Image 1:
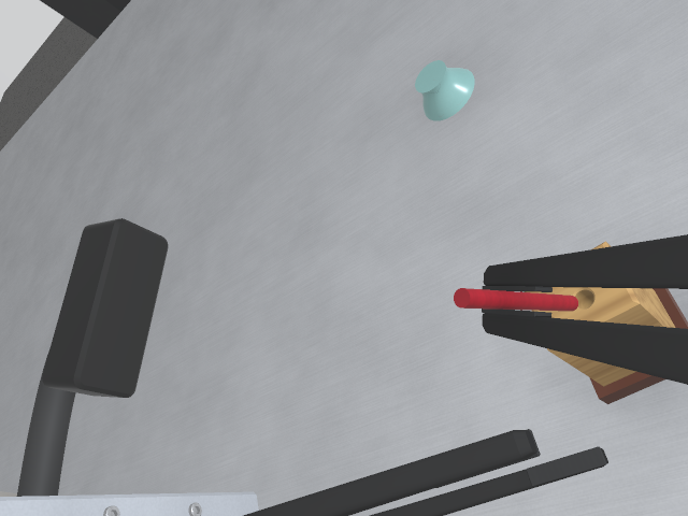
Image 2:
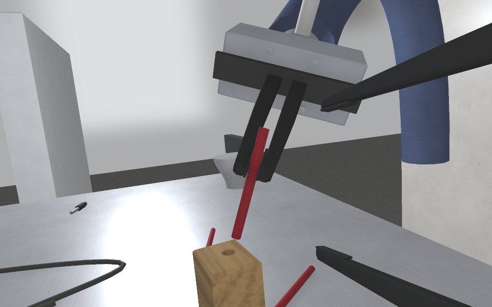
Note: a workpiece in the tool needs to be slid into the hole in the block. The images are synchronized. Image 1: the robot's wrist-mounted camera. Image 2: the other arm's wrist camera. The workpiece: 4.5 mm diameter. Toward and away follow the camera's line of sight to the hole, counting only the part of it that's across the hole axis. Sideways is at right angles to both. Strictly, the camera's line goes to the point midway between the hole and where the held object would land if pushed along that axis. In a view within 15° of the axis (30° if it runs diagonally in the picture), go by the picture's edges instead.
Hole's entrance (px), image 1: (583, 298)
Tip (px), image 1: (570, 303)
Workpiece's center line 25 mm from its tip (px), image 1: (524, 301)
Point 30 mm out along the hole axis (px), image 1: (534, 258)
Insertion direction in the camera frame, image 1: [0.67, 0.39, 0.63]
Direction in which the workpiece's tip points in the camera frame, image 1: [0.72, 0.07, 0.69]
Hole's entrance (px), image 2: (228, 252)
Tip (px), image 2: (236, 237)
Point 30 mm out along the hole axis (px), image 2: (222, 189)
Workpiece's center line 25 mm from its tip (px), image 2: (249, 186)
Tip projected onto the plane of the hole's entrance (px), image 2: (237, 251)
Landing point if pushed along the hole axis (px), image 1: (581, 311)
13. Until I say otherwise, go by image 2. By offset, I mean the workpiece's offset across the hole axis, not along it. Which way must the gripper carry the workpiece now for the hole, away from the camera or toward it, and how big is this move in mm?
Away from the camera, 1 mm.
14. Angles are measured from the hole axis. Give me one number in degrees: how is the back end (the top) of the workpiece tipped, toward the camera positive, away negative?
+4.3°
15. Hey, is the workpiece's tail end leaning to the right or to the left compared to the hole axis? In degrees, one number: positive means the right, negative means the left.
18.5
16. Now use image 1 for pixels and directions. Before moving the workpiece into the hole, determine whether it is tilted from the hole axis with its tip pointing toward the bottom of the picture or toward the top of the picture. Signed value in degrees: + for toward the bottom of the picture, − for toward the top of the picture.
-15.5
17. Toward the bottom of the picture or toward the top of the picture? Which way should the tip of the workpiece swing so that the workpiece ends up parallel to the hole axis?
Down
